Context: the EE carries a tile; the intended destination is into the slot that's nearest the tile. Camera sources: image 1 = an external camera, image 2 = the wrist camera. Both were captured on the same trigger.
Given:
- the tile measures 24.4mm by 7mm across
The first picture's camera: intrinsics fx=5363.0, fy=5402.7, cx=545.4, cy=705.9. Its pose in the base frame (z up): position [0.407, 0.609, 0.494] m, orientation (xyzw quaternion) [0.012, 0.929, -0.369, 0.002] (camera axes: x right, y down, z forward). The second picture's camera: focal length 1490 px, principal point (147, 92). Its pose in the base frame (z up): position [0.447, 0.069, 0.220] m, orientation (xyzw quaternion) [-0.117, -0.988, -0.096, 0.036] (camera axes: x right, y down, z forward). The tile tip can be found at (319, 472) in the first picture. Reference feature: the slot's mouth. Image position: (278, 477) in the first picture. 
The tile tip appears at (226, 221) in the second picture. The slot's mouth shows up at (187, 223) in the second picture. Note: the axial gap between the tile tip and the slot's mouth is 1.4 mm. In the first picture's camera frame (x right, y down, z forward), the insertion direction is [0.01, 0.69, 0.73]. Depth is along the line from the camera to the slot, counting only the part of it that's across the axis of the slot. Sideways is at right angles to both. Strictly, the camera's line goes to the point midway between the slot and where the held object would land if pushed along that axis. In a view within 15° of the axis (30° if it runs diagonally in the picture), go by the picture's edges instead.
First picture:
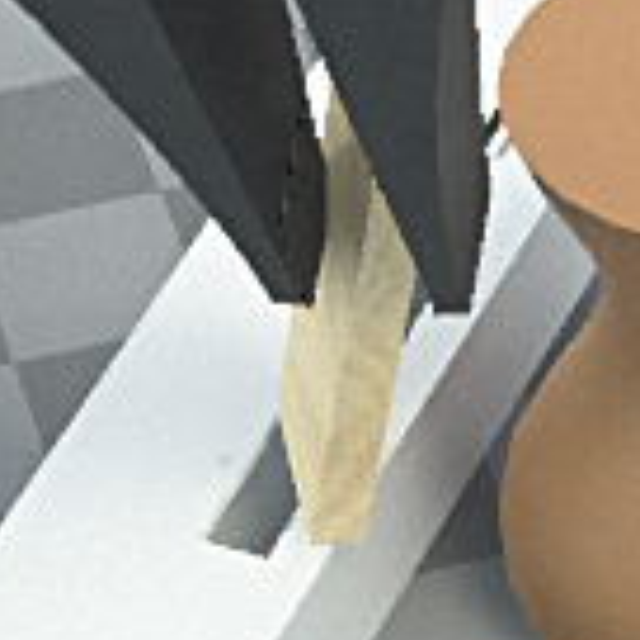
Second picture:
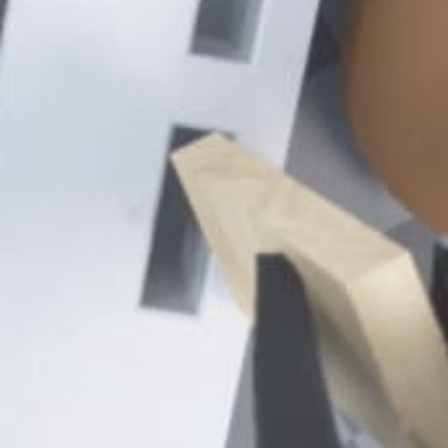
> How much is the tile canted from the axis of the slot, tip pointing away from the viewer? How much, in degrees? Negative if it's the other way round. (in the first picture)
2

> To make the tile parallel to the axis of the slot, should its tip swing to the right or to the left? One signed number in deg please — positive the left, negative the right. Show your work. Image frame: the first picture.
Tip at (319, 472)
50 mm back along its center line: (372, 178)
If it were straight, that would be at (301, 167)
The difference has a component of 70.4 px to the right
At about 8.47 px/mm, that's 70.4 / 8.47 = 8.3 mm
Its rear end leans asin(8.3 / 50) = 10° that way, so its tip points to the left
Answer: -10

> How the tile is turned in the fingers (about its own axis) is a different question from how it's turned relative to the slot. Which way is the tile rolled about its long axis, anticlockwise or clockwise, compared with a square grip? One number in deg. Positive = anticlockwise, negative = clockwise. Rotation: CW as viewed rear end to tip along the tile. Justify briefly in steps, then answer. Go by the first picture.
Across its tip, its midline runs from (292, 473) to (347, 471)
Square in the fingers, that would run from (292, 466) to (346, 479)
So it's rolled about 22° anticlockwise
Answer: 22

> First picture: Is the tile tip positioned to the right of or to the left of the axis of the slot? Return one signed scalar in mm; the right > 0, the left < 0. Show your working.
Tip at (319, 472), slot at (278, 477)
Gap along the axis ≈ 1.4 mm
Pushed straight in, it lands at (320, 480)
Its miss has a component of 41.1 px to the right
Scale that way ≈ 8.0 px/mm
Offset = 41.1 / 8.0 = 5.1 mm
Answer: 5.1

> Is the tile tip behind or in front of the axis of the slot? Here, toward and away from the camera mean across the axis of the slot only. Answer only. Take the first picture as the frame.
In front

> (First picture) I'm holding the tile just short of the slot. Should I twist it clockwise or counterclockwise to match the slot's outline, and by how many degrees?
Clockwise, 34 degrees.

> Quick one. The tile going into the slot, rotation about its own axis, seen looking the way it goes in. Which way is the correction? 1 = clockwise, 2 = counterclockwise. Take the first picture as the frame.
1

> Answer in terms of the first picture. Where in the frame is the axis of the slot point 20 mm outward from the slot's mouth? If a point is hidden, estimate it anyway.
(271, 359)

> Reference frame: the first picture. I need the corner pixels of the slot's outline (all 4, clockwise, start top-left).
(291, 402), (352, 419), (266, 555), (204, 537)

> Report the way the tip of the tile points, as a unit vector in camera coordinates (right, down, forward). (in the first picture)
[-0.16, 0.66, 0.74]

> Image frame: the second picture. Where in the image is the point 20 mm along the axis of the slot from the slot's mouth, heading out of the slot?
(206, 266)

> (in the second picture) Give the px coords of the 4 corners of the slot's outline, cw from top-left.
(174, 126), (236, 136), (199, 318), (138, 308)

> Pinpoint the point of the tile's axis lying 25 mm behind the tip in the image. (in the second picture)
(292, 274)

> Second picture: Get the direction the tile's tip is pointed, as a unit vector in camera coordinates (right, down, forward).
[-0.26, -0.17, 0.95]

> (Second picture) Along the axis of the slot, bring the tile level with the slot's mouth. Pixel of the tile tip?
(225, 219)

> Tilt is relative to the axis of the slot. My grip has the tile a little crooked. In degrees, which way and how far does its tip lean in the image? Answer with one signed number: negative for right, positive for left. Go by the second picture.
9°
